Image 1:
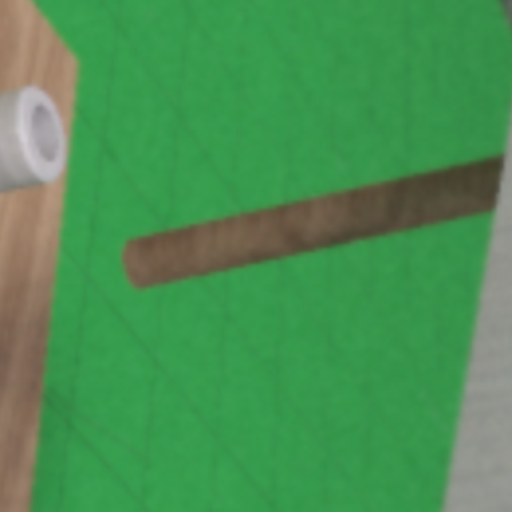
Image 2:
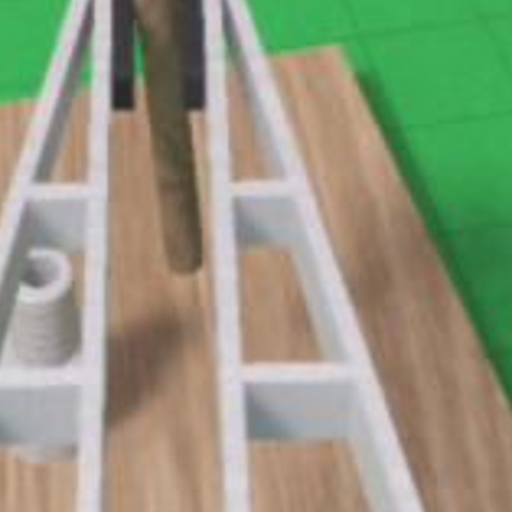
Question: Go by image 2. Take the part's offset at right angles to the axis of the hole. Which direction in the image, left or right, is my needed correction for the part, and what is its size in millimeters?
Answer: Left, 16.1 mm
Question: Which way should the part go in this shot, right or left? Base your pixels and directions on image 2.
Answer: It should go left.
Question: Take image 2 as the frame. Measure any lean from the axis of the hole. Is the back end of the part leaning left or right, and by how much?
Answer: Left, 4°
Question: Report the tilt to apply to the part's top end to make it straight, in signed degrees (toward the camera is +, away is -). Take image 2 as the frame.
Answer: -3°
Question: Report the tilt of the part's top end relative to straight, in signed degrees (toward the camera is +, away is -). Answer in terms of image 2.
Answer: +3°
